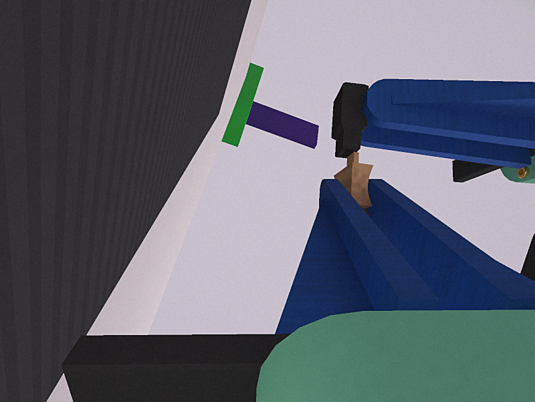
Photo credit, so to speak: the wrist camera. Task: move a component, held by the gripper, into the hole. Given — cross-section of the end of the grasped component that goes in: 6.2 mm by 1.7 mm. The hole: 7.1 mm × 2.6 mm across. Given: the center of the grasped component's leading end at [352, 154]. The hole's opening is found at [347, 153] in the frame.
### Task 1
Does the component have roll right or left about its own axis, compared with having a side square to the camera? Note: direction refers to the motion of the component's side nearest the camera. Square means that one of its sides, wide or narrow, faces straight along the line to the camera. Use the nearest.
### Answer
right
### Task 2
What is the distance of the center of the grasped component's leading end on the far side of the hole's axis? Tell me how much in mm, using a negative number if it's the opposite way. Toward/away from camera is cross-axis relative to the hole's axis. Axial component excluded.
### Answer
1
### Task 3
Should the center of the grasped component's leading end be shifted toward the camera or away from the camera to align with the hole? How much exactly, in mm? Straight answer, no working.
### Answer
toward, 1 mm
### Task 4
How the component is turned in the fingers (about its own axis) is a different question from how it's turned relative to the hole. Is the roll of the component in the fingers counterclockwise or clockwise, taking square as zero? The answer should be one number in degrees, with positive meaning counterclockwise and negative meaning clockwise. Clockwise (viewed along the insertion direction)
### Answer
-8
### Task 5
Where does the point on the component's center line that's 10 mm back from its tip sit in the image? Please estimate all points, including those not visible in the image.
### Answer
[351, 182]
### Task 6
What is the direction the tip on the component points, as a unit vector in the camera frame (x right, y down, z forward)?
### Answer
[0.09, -0.98, 0.19]
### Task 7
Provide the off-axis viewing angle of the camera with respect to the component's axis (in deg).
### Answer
70 degrees
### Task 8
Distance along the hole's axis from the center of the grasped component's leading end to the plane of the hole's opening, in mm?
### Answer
0 mm
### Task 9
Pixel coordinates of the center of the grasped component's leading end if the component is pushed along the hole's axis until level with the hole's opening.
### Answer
[352, 154]
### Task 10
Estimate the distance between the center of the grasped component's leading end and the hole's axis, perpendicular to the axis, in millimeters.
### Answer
2 mm
